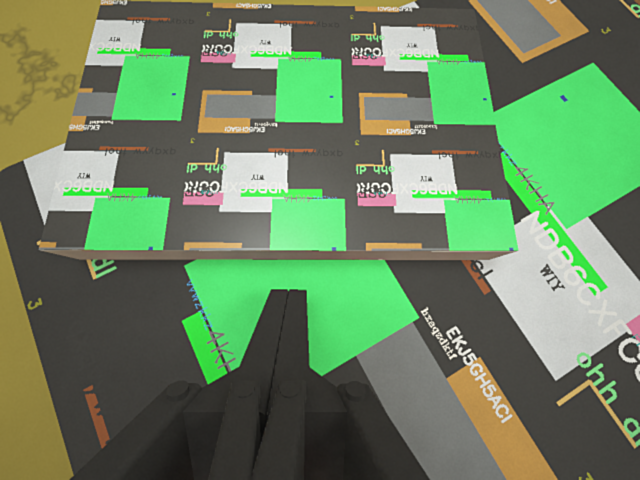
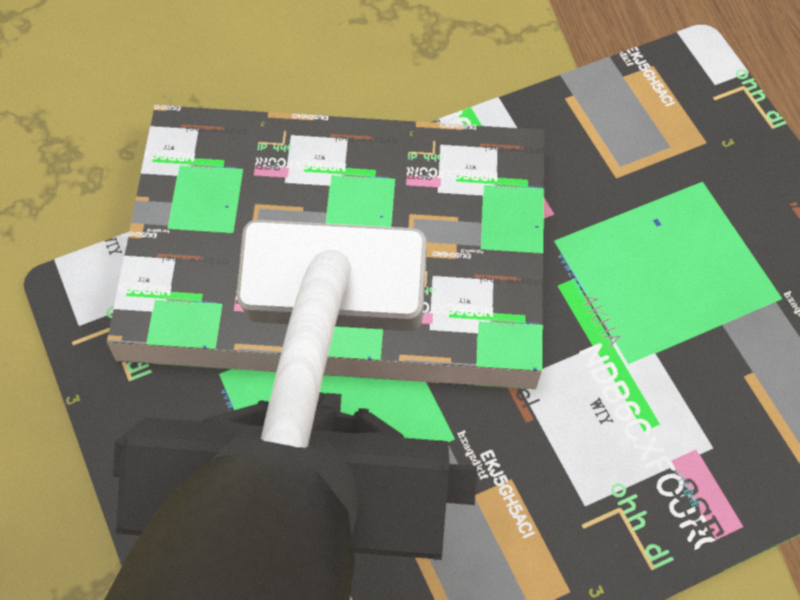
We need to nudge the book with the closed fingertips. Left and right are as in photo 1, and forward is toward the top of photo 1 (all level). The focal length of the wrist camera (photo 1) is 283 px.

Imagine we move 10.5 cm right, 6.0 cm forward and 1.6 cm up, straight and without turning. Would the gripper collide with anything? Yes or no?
Yes
